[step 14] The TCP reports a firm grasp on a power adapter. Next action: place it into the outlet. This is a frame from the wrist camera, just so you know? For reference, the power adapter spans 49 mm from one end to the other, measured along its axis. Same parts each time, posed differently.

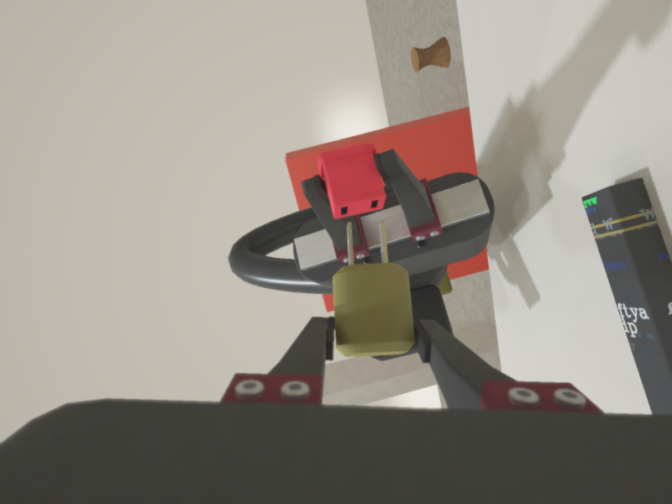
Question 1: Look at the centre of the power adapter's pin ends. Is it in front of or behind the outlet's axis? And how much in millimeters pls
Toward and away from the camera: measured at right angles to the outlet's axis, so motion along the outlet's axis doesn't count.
5.6 mm in front

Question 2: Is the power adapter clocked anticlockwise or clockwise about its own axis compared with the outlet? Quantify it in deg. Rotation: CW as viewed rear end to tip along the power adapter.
0.0°

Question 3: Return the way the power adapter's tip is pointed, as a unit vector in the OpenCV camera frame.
[-0.05, -0.96, 0.29]

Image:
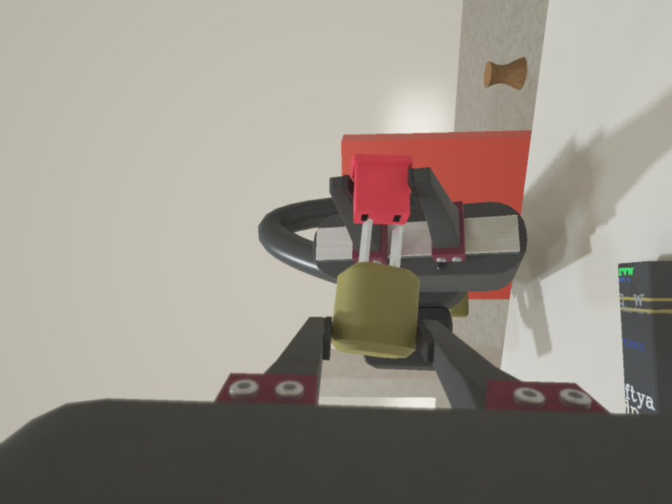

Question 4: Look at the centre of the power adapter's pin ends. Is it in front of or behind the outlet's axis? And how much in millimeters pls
1.8 mm in front

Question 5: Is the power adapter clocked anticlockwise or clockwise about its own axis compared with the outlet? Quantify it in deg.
18.3° clockwise

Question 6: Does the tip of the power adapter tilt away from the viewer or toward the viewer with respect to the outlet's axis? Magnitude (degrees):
0.6° away

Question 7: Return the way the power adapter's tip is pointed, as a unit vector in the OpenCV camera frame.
[0.12, -0.95, 0.28]

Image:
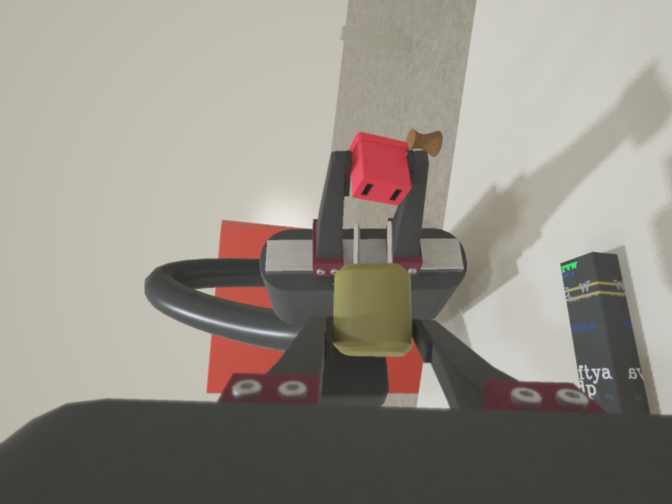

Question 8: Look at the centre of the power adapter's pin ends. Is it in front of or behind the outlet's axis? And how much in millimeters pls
0.8 mm in front

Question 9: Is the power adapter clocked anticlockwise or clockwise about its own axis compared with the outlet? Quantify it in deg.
28.9° anticlockwise

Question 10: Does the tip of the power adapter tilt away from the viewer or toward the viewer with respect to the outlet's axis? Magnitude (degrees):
11.4° toward

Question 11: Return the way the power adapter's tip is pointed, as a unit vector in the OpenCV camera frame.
[0.03, -0.95, 0.31]

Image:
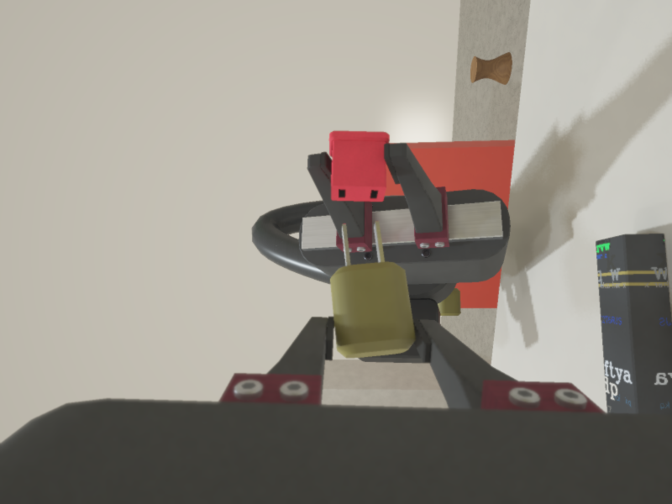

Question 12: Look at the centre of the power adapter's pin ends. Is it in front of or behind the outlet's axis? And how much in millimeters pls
1.6 mm behind

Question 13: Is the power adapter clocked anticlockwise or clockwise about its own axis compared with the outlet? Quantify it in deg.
0.0°

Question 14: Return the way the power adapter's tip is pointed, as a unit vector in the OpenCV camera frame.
[-0.10, -0.95, 0.31]

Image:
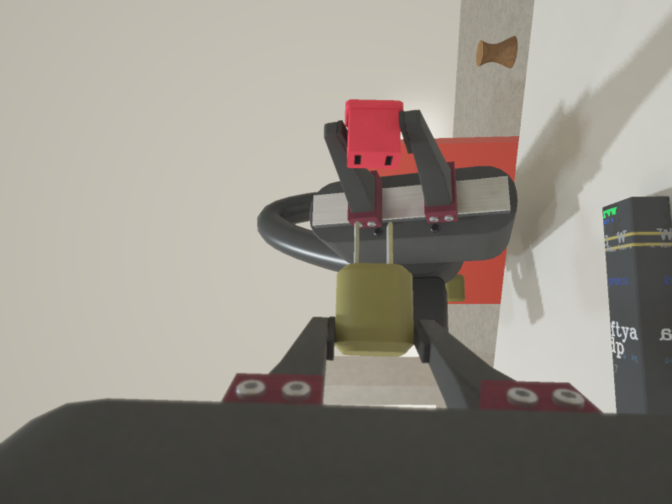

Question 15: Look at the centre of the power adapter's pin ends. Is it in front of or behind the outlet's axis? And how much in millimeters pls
0.0 mm

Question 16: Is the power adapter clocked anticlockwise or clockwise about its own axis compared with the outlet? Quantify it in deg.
0.0°

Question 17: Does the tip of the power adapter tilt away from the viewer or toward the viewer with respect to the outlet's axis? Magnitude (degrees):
0.0°

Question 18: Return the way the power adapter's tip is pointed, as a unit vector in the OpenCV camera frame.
[0.03, -0.95, 0.31]

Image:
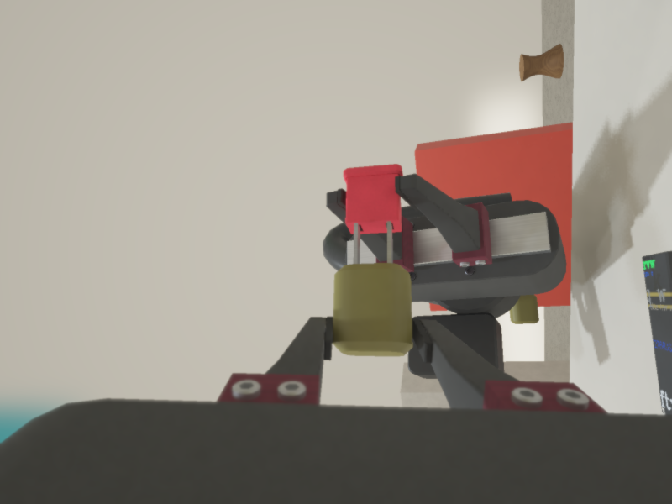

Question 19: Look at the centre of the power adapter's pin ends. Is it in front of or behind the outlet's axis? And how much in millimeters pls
6.5 mm in front

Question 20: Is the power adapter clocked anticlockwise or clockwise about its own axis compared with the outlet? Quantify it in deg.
0.5° clockwise

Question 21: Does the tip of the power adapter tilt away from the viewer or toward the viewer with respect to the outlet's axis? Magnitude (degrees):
0.0°

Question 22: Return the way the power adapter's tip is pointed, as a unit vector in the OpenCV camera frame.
[0.03, -0.95, 0.31]
